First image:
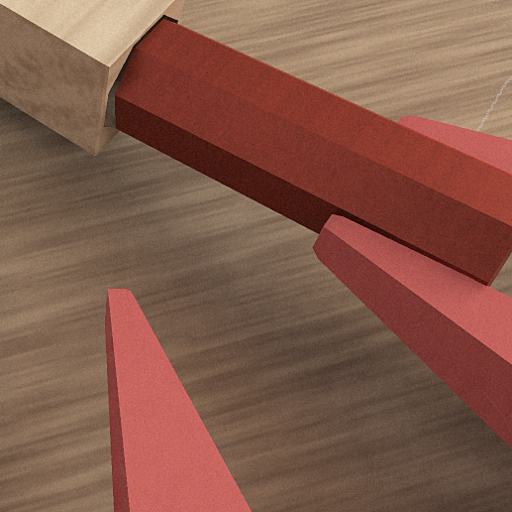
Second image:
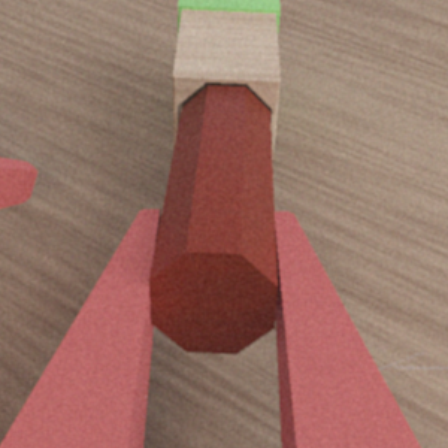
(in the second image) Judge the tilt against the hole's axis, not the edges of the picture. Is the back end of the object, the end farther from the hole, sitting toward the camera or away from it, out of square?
Toward the camera
